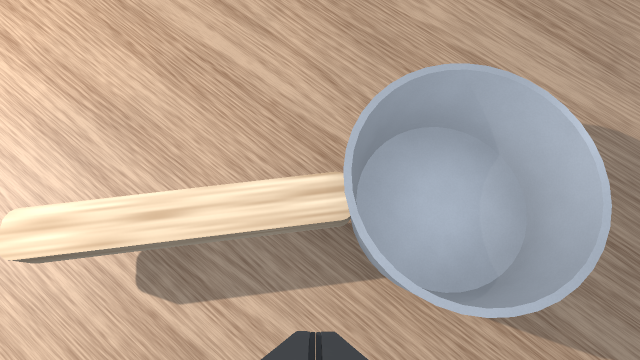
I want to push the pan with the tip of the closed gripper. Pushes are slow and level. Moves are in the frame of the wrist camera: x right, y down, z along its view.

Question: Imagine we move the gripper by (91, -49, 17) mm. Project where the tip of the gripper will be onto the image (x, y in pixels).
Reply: (519, 213)

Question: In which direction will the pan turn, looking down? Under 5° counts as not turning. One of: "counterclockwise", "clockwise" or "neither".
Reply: counterclockwise

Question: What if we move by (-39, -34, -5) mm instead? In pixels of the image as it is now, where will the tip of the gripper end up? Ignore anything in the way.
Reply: (215, 258)

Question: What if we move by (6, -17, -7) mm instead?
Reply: (332, 303)

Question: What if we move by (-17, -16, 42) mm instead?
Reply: (283, 273)

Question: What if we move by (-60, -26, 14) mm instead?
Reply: (178, 268)

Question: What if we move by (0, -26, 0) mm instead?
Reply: (315, 275)

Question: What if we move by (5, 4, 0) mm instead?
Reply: (327, 349)
